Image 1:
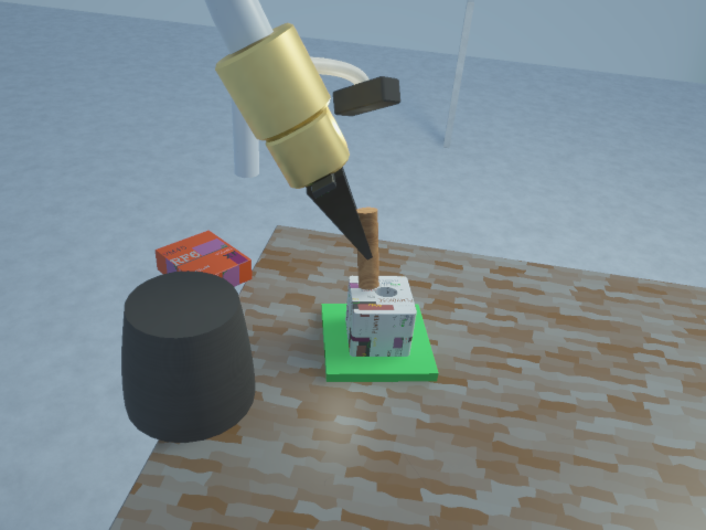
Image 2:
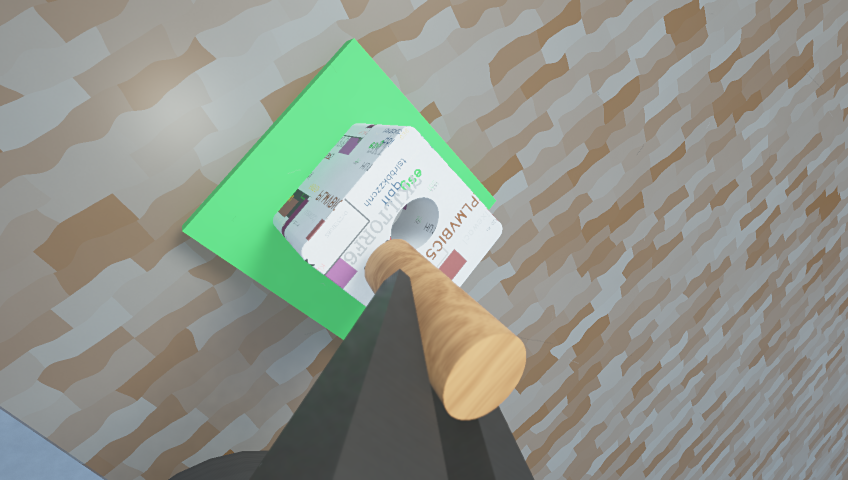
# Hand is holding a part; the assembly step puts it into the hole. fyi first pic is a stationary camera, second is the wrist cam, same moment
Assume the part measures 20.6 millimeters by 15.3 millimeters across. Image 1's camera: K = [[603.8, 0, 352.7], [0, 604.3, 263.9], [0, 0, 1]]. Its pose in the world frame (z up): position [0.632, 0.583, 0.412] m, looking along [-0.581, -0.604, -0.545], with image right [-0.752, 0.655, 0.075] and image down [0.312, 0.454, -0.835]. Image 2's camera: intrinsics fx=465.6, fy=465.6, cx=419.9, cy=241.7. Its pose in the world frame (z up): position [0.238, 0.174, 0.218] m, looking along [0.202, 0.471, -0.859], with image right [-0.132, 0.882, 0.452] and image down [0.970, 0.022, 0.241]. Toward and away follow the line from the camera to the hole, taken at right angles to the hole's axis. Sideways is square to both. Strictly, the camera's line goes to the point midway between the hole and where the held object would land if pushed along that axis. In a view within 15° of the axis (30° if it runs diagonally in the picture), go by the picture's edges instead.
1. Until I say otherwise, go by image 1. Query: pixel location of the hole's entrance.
(386, 292)
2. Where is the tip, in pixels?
(368, 285)
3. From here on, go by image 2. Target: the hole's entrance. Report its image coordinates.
(415, 224)
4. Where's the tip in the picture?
(388, 263)
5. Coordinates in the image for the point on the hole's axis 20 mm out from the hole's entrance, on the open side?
(441, 236)
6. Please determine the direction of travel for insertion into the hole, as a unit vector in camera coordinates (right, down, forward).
[-0.45, -0.24, 0.86]
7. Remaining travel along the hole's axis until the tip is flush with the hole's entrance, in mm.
6.1 mm
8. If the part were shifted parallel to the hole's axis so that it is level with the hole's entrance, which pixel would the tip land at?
(382, 259)
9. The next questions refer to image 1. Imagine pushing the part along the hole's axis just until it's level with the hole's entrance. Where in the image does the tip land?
(368, 290)
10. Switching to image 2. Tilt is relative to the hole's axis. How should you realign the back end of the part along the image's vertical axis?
Tilt it up
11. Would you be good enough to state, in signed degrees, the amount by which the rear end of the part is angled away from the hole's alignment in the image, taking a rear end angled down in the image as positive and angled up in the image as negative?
+4.4°
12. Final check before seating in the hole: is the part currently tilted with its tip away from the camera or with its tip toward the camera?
It is tilted with its tip 8.0° away from the camera.
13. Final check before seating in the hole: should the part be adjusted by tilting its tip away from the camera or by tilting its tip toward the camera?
It should be adjusted by tilting its tip 8.0° toward the camera.
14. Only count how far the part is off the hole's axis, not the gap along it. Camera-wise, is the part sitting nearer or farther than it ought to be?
nearer
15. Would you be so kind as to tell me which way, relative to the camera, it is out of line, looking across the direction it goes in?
Toward the camera
